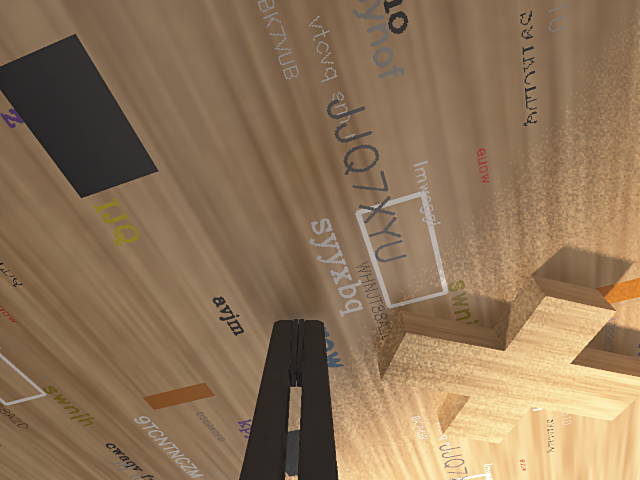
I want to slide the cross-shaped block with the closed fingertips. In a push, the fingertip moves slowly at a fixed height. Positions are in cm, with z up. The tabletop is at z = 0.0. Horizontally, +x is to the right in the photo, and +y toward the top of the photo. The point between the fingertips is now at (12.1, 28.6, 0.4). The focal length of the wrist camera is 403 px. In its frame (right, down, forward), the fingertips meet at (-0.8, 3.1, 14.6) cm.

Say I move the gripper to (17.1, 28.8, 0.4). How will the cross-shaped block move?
It slides, and turns clockwise by about 10° (seen from above).

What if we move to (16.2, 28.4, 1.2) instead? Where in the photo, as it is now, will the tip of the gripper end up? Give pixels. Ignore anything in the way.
(414, 343)

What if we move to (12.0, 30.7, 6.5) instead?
(279, 462)
